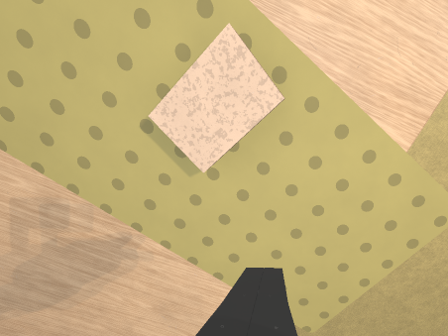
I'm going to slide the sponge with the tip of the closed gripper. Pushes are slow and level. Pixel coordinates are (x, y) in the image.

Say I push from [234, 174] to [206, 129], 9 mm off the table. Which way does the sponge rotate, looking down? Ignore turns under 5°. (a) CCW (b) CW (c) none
b
